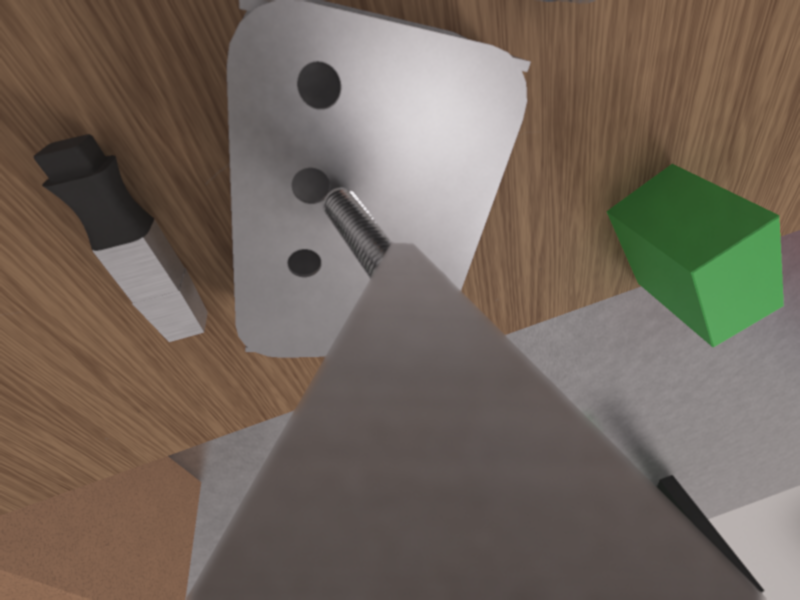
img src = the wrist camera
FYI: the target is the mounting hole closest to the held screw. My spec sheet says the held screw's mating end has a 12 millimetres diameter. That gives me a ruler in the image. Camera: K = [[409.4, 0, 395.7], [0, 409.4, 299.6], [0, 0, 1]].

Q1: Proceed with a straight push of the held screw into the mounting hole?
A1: Not yet. Tilt the held screw's back end 13.2 degrees to the left and 9.1 degrees nearer to the camera, pivoting on its tip. Shift the held screw 7.9 mm to the left and 5.7 mm nearer to the camera. Then slide it straight in.
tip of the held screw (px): [338, 202]
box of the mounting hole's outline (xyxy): [291, 167, 330, 204]
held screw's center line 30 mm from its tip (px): [375, 252]
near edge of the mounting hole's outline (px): [306, 168]
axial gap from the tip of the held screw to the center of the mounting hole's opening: 4.5 mm
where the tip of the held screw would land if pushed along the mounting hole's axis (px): [336, 196]
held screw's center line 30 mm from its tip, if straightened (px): [351, 246]
